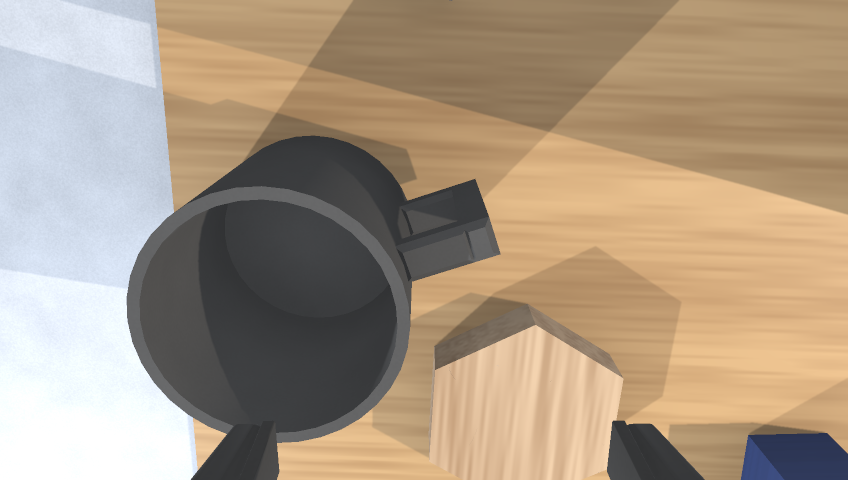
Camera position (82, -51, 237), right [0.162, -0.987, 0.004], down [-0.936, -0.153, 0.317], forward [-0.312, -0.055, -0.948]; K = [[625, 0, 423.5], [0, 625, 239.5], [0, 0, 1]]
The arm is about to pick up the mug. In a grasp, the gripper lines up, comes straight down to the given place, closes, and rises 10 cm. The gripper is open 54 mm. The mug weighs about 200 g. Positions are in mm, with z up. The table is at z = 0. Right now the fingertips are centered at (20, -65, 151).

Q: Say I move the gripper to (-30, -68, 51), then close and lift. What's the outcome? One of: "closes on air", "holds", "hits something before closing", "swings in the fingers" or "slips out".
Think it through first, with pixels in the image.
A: Open fingertips: (339, 382) and (497, 382)
Their height above the table: 51 mm
Way in: a finger hits the mug at (324, 433).
Answer: hits something before closing
